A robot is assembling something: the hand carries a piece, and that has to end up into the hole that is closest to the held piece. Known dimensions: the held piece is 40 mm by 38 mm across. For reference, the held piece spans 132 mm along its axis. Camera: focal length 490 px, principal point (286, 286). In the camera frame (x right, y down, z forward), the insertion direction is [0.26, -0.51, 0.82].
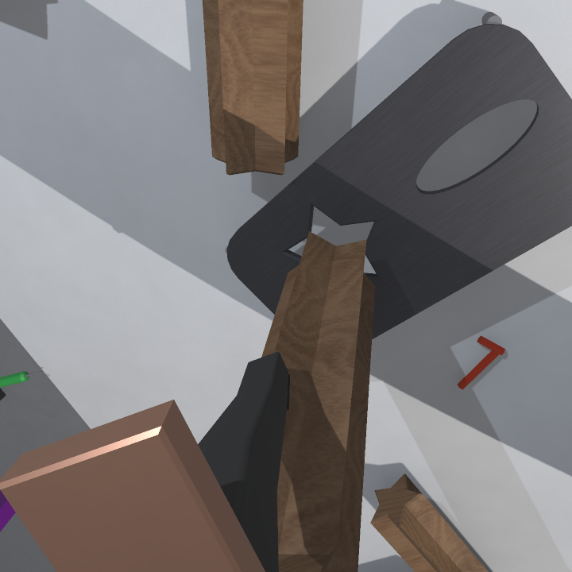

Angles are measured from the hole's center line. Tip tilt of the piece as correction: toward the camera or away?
As correction, the tip should be tilted 3° away from the camera.

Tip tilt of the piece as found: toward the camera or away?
As found, the tip is tilted 3° toward the camera.

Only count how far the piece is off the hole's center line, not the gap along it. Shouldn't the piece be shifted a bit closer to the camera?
Yes

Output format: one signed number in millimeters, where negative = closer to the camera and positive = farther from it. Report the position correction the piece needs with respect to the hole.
-1.4

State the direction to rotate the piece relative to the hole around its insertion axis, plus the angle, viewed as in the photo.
clockwise, 5°

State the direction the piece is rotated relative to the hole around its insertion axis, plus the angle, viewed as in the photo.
counterclockwise, 5°

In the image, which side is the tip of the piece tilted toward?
Left
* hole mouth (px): (333, 251)
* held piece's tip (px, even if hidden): (333, 266)
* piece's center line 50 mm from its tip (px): (319, 341)
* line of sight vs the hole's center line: 29°
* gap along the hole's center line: 10.5 mm
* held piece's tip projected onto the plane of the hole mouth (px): (337, 255)
